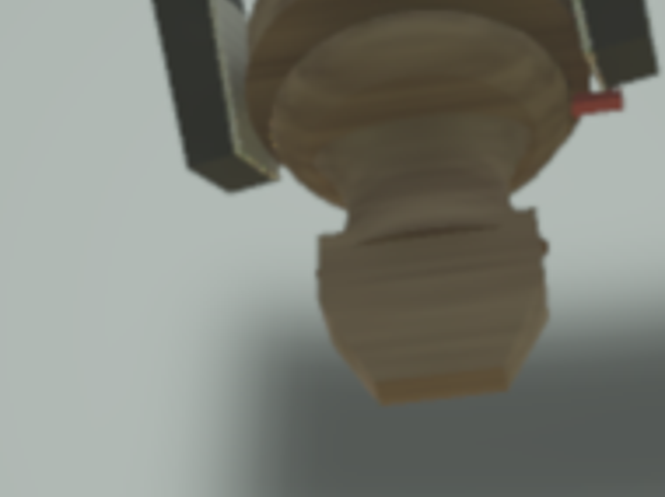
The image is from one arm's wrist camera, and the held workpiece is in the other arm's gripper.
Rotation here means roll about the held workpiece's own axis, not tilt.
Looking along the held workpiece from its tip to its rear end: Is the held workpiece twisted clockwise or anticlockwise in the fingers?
Clockwise
